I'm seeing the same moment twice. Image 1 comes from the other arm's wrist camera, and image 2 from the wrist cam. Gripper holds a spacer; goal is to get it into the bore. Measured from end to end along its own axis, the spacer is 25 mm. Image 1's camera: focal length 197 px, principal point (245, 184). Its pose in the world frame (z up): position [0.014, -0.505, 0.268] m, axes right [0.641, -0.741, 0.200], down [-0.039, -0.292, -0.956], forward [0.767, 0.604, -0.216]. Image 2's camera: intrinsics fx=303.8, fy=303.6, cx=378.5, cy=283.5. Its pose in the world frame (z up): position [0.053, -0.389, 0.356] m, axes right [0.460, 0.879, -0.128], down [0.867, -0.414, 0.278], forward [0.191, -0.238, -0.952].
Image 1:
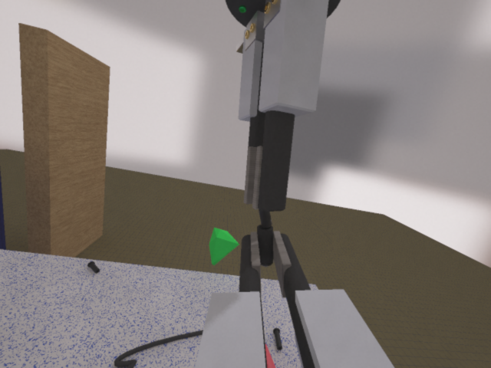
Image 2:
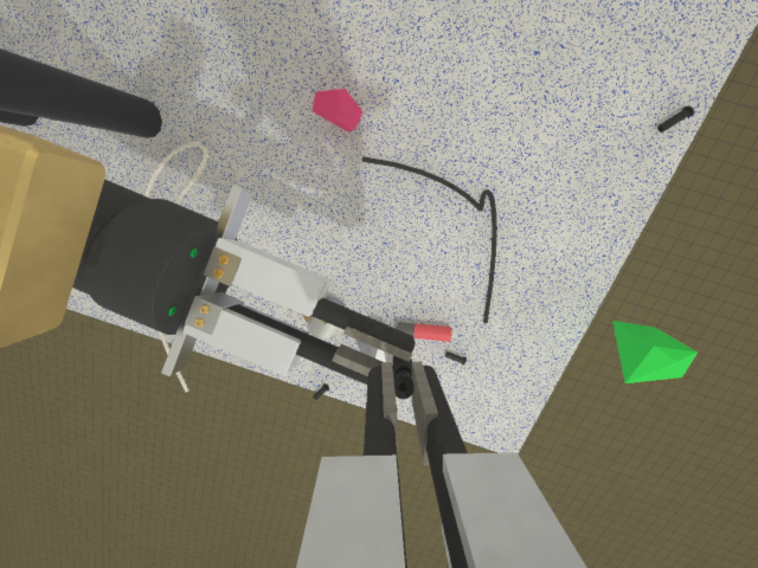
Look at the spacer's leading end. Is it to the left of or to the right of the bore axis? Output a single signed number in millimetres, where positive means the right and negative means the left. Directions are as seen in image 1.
1
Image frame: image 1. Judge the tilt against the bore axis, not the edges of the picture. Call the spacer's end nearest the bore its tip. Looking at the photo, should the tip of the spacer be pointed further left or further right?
It should be pointed further left.
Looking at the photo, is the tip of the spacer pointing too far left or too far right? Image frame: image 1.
It's pointing too far right.
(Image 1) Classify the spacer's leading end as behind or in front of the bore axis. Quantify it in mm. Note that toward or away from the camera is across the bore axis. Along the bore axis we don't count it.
behind, 1 mm
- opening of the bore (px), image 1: (264, 226)
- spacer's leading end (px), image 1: (266, 224)
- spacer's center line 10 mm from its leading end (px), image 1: (264, 212)
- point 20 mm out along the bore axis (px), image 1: (264, 201)
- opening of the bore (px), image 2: (403, 373)
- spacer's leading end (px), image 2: (403, 377)
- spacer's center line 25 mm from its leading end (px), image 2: (402, 387)
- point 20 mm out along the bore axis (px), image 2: (405, 388)
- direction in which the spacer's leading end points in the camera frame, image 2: [0.10, 0.12, 0.99]
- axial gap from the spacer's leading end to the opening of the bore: 2 mm
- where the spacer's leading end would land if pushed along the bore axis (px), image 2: (403, 376)
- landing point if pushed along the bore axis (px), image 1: (266, 226)
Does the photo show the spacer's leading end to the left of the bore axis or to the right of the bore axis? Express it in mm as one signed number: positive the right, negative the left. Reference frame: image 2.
0
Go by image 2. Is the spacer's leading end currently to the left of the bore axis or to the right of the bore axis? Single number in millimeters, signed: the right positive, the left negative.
0
